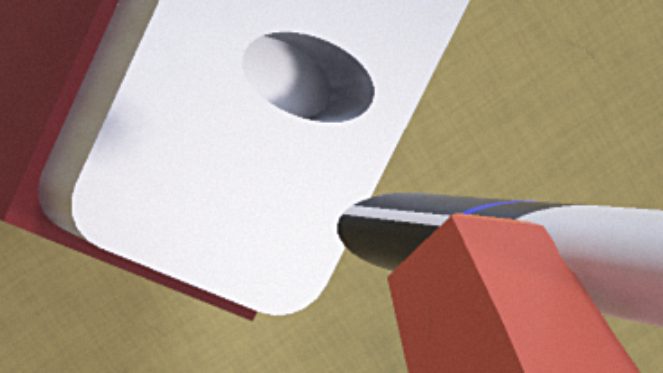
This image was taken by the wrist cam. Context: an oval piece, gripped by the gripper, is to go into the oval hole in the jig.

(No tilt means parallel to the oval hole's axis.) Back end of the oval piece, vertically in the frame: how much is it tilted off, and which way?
4°, up

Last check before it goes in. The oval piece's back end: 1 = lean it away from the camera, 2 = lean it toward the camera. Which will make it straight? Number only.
1

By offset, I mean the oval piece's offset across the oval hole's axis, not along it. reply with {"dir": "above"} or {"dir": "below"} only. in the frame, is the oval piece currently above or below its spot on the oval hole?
{"dir": "below"}

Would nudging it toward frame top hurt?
No

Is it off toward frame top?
No

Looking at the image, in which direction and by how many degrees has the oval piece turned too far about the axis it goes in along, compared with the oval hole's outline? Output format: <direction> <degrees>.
counterclockwise 15

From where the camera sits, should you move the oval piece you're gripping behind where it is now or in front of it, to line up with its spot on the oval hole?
Behind

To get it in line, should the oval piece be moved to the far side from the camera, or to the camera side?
To the far side from the camera, 5.8 mm.
